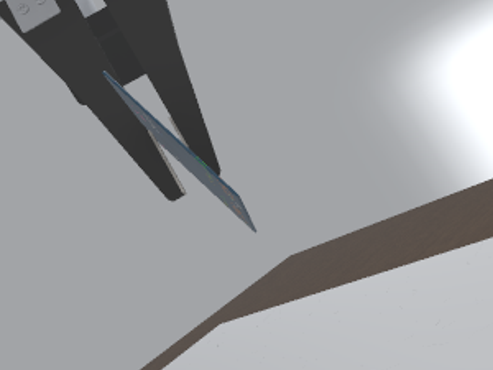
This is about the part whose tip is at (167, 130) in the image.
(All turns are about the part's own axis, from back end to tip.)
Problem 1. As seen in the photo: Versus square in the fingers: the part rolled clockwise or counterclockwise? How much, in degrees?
Counterclockwise, 16.9 deg

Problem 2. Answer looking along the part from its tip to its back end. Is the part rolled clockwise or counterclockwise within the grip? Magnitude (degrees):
Counterclockwise, 16.9 deg

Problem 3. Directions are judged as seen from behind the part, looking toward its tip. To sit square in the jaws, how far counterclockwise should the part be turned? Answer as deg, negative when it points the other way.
+16.9
